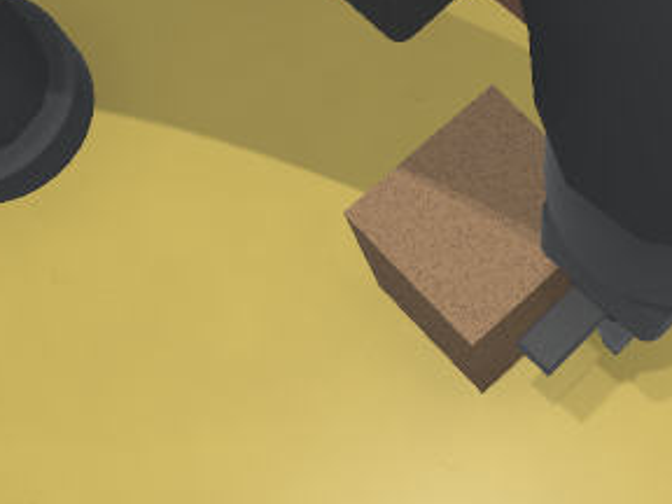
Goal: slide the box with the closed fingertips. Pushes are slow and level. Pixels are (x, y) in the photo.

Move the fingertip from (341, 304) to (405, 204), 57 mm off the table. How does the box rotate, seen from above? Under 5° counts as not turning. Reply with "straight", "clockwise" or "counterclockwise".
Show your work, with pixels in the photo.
In the photo, it goes mostly up.
The center of mass is at (487, 251). Projected to the push's height, it's at (485, 232).
The push's line passes left of the center of mass.
Pushing up, left of the center of mass, turns it clockwise.
Answer: clockwise
